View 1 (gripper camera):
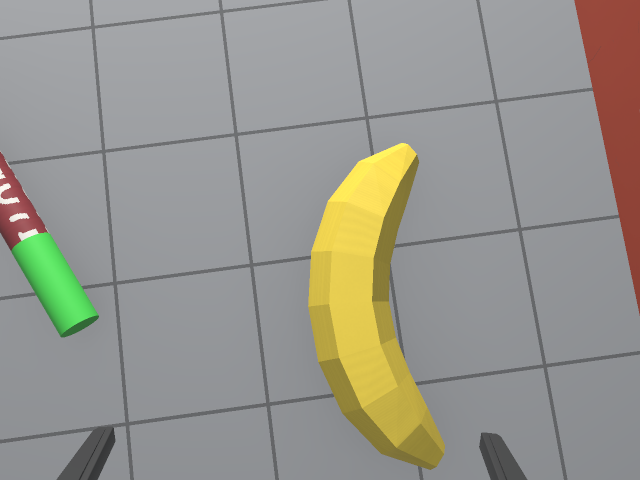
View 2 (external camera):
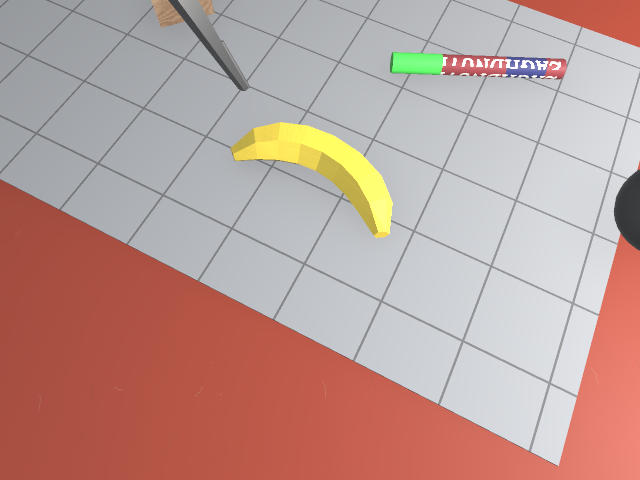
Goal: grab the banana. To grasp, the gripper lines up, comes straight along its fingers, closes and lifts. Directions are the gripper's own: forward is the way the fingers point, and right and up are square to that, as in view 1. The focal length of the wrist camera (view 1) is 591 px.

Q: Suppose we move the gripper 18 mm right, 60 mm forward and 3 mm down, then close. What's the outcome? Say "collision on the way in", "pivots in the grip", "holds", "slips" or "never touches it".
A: never touches it

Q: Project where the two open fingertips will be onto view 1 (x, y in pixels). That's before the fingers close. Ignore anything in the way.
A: [218, 328] and [486, 332]

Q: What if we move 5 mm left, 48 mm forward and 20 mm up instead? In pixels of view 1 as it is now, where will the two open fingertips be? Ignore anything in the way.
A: [142, 282] and [436, 287]

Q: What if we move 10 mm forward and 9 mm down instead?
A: [130, 434] and [467, 439]
